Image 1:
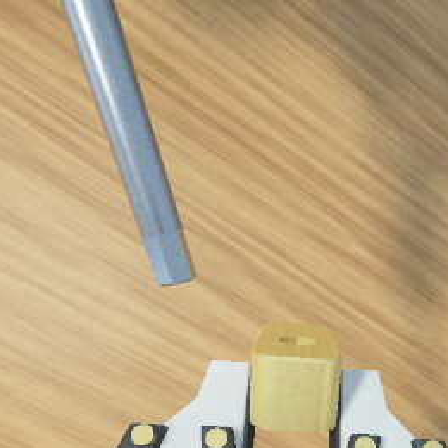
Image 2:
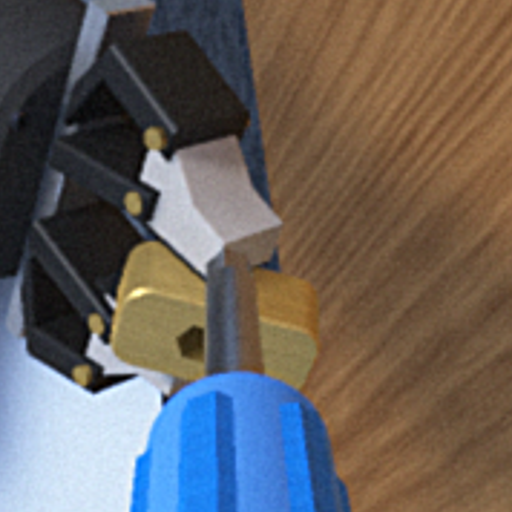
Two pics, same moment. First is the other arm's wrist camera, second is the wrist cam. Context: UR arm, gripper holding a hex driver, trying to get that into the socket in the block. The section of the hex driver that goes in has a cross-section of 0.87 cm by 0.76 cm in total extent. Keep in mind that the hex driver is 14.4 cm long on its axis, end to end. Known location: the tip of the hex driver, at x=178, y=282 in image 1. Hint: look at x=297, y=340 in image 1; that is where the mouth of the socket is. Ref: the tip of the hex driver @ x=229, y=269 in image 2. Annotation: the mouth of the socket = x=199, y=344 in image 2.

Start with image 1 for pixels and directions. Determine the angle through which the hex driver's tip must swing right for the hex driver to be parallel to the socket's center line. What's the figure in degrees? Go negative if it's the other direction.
-15.9

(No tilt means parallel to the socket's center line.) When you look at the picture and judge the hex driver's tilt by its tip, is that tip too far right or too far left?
The tip is too far right.
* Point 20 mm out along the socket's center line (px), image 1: x=302, y=249
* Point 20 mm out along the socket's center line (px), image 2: x=194, y=414
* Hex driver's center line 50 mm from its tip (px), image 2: x=235, y=395
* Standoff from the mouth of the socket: 11.0 mm
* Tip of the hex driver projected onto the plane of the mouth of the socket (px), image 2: x=231, y=233
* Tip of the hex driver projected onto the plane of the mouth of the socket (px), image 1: x=180, y=333

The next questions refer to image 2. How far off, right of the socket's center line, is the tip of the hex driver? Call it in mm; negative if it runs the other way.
+4.5

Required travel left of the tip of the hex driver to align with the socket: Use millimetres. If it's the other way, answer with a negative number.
+4.5

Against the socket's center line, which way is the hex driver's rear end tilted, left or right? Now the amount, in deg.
Right, 1.8°

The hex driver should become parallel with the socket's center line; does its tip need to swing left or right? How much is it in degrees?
Right, 1.8°
